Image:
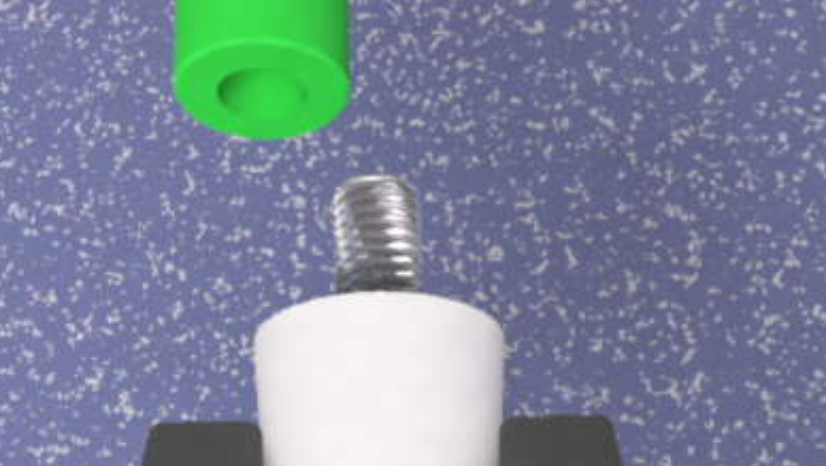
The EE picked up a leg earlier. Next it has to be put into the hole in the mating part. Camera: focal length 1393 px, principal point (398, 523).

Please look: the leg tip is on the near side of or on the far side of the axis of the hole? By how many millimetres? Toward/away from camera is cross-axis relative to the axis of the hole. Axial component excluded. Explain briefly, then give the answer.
Leading end at (376, 193), hole at (262, 94)
Gap along the axis ≈ 12.0 mm
Pushed straight in, it lands at (374, 78)
Its miss has a component of 17.3 px to the near side
Scale that way ≈ 6.11 px/mm
Offset = 17.3 / 6.11 = 2.8 mm
Final answer: Near side, 2.8 mm

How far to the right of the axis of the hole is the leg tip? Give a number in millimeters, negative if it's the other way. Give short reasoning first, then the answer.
Leading end at (376, 193), hole at (262, 94)
Gap along the axis ≈ 12.0 mm
Pushed straight in, it lands at (374, 78)
Its miss has a component of 112.4 px right
Scale that way ≈ 10.64 px/mm
Offset = 112.4 / 10.64 = 10.6 mm
Final answer: +10.6

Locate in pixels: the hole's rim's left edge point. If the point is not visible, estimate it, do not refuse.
(216, 93)

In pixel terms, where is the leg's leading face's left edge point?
(334, 193)

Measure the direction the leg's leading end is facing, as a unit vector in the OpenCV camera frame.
[-0.02, -0.96, 0.27]

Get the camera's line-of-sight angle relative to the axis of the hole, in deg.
57°

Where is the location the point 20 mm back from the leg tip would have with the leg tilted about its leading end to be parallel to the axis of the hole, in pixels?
(380, 399)

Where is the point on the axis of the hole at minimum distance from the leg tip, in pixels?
(261, 208)

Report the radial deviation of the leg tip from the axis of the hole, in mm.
10.9 mm
